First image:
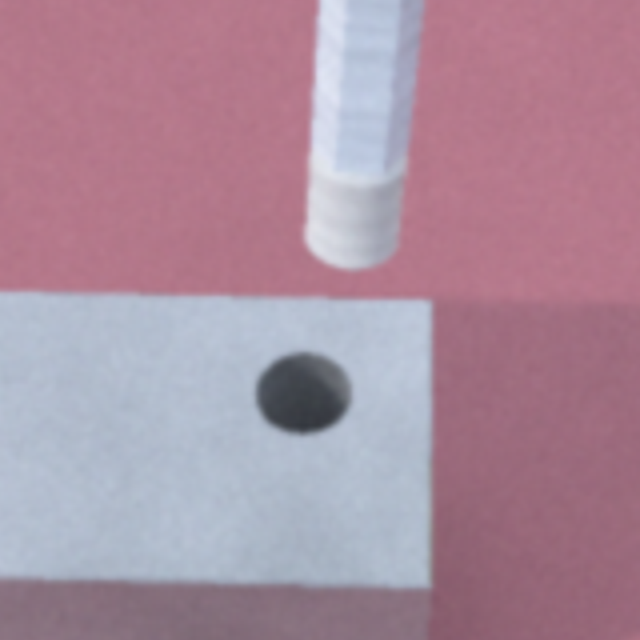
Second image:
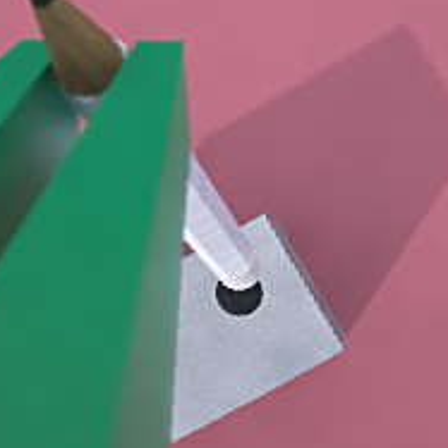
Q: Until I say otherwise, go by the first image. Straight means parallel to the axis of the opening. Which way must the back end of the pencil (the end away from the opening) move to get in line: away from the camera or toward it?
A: Toward it
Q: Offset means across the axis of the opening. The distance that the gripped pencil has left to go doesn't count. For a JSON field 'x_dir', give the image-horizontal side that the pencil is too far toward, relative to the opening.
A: right
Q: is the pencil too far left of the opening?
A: no
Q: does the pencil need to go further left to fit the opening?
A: yes
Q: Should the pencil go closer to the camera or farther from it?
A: Closer
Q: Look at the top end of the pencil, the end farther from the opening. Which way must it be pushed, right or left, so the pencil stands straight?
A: Left
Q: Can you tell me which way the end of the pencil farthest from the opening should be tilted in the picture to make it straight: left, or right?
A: Left
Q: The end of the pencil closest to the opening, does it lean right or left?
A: It leans left.
